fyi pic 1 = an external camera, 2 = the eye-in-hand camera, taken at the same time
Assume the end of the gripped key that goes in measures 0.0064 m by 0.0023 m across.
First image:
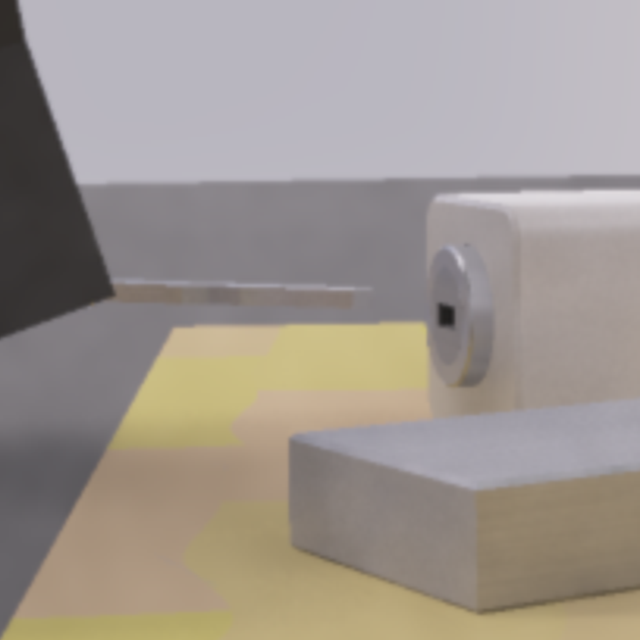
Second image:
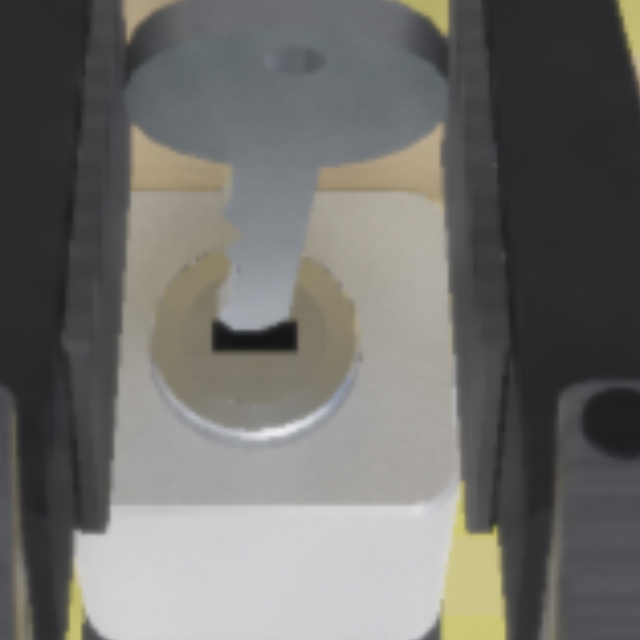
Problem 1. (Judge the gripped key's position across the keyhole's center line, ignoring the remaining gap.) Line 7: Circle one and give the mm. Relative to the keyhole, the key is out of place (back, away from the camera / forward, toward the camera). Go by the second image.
Forward, toward the camera, 2.7 mm
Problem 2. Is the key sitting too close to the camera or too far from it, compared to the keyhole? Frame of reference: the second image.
Too close
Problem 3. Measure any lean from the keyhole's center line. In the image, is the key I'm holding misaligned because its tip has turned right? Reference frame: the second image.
No
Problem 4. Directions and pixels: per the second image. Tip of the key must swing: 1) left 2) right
2
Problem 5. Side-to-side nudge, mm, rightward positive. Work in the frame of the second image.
0.7 mm
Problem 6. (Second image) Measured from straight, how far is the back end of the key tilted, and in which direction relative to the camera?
4°, toward the camera
